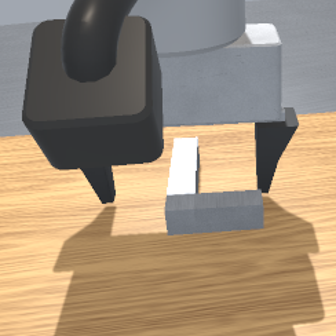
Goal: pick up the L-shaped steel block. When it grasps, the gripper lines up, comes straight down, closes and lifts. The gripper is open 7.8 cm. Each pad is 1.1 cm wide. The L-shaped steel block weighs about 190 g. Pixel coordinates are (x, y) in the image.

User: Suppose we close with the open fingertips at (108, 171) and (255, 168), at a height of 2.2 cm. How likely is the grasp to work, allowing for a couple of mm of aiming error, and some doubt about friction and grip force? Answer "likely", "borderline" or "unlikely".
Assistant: unlikely
